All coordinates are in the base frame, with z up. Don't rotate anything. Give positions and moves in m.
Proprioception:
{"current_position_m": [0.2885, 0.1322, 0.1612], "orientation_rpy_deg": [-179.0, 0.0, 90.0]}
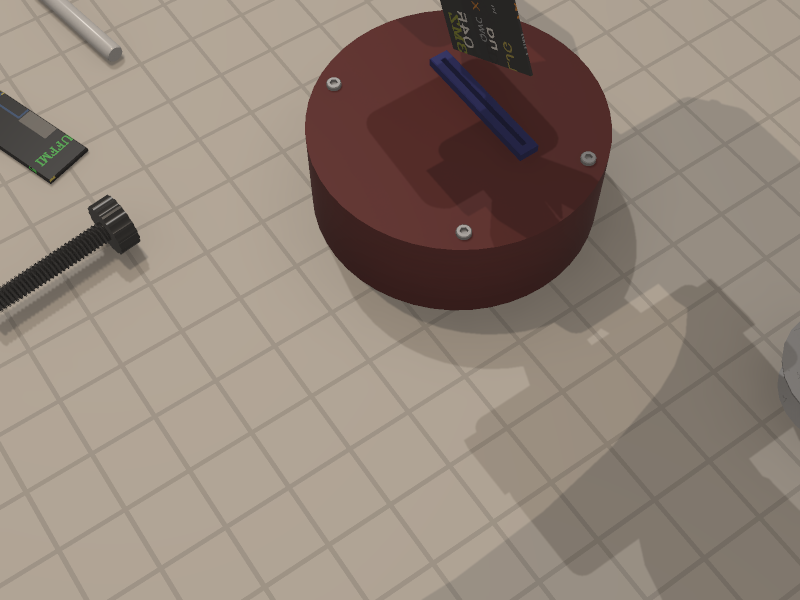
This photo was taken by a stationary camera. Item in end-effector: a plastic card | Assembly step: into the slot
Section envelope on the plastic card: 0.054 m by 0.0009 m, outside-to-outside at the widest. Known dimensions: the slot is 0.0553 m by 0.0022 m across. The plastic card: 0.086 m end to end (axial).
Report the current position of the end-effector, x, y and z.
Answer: [0.2885, 0.1322, 0.1612]
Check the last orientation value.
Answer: [-179.0, 0.0, 90.0]
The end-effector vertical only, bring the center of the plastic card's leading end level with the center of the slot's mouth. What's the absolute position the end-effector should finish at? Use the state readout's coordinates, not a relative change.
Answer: [0.2885, 0.1322, 0.1358]
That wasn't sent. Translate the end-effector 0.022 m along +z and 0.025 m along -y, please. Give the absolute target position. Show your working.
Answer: Now at [0.2885, 0.1322, 0.1612]
Move by [0.0000, -0.0250, 0.0220]
x: 0.2885 + 0.0000 = 0.2885
y: 0.1322 - 0.0250 = 0.1072
z: 0.1612 + 0.0220 = 0.1832
Answer: [0.2885, 0.1072, 0.1832]
